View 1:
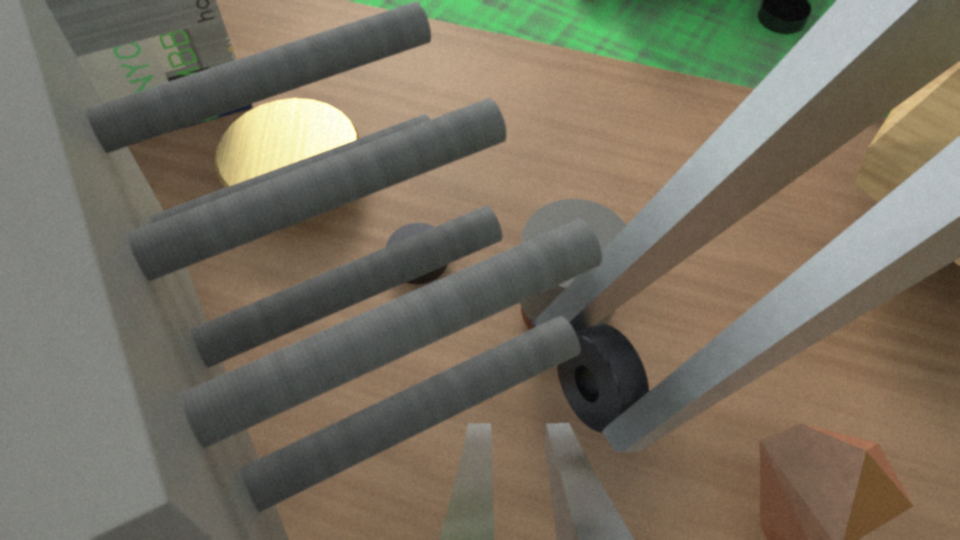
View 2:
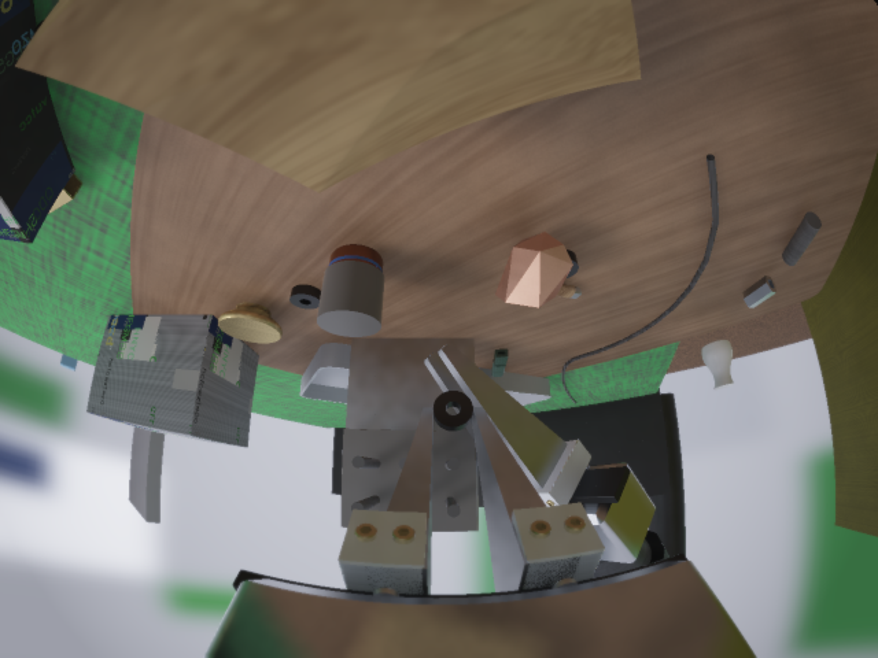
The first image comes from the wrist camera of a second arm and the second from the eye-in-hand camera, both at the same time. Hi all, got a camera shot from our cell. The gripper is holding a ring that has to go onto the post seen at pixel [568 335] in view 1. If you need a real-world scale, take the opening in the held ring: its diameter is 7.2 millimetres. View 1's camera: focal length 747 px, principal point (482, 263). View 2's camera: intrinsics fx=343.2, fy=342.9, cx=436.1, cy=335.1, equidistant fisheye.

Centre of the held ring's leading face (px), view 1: (586, 383)
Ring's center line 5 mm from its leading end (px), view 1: (607, 375)
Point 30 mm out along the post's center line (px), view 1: (726, 258)
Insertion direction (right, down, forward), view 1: [-0.88, 0.39, -0.26]
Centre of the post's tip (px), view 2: (453, 464)
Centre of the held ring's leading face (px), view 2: (452, 413)
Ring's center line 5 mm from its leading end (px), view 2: (453, 409)
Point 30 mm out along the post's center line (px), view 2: (456, 463)
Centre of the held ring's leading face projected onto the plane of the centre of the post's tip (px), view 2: (452, 415)
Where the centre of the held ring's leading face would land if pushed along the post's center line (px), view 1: (554, 400)

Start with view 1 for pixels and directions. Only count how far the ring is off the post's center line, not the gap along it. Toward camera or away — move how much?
23 mm toward the camera.

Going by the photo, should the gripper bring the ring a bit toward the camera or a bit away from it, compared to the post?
A bit toward the camera, 23 mm.

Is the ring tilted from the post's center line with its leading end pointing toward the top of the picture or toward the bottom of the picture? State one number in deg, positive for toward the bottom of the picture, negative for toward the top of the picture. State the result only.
-4

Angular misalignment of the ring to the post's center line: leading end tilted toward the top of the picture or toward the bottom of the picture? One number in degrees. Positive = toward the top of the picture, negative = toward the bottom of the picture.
+4

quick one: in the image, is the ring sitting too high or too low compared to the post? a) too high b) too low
b

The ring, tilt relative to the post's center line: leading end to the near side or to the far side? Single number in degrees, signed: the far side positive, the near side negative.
-12

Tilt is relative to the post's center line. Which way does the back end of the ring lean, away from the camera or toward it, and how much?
Away from the camera, 12 degrees.
